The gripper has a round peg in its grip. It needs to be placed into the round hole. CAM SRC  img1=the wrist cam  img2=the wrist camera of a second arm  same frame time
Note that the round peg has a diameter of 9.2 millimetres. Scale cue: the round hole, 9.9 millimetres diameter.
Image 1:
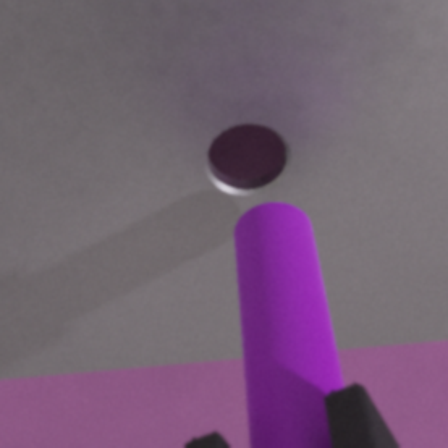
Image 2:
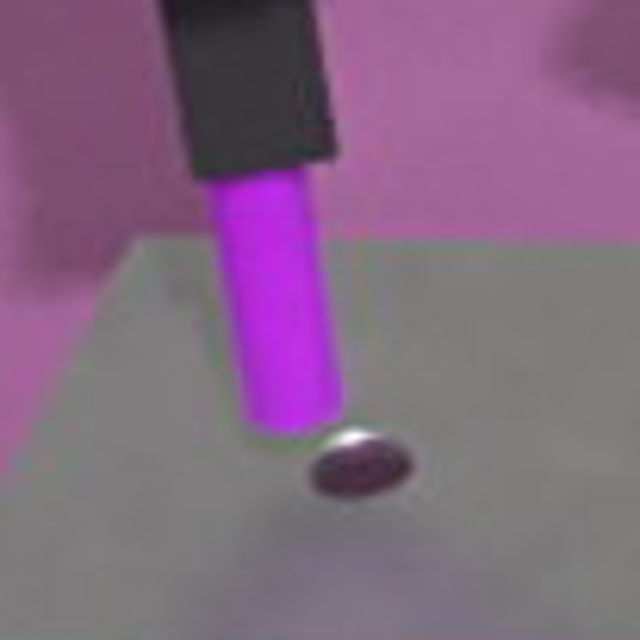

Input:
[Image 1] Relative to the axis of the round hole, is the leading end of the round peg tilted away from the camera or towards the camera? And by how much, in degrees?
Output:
0 degrees
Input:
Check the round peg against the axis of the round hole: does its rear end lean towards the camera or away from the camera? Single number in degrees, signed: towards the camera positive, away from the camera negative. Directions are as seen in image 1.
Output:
0
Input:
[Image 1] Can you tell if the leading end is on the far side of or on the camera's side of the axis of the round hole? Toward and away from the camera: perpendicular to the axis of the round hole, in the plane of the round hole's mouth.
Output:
Far side
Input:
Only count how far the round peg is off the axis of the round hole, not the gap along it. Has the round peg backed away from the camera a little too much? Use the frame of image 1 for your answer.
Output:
Yes
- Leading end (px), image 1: (273,233)
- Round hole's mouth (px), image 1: (247,160)
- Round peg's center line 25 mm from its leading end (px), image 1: (297,414)
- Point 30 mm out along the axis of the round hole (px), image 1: (269,351)
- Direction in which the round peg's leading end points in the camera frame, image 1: [-0.01, -0.48, 0.88]
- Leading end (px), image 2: (295,403)
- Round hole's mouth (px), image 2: (360,464)
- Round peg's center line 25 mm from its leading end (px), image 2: (256,174)
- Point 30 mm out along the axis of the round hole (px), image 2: (315,196)
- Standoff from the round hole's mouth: 8.5 mm
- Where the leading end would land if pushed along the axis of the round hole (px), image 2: (308,476)
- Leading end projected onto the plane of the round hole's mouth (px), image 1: (266,188)
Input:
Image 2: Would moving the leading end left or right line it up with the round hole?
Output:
Right
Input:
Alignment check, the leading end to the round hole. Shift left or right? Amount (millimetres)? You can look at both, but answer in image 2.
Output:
Right, 5.0 mm
